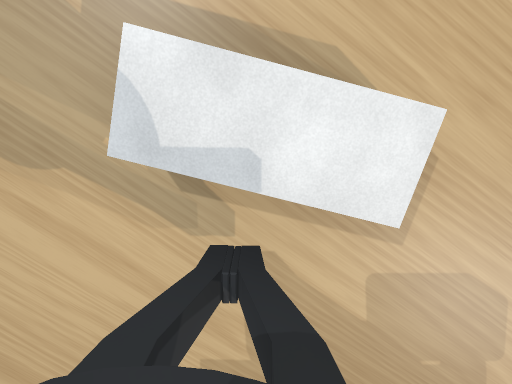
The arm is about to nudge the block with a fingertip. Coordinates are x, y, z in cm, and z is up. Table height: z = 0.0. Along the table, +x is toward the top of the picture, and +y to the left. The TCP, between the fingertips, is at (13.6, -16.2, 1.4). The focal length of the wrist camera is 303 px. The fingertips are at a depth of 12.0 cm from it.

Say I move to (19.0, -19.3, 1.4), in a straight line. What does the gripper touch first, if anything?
The block

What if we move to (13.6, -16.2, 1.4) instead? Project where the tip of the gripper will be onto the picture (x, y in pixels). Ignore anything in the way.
(236, 258)
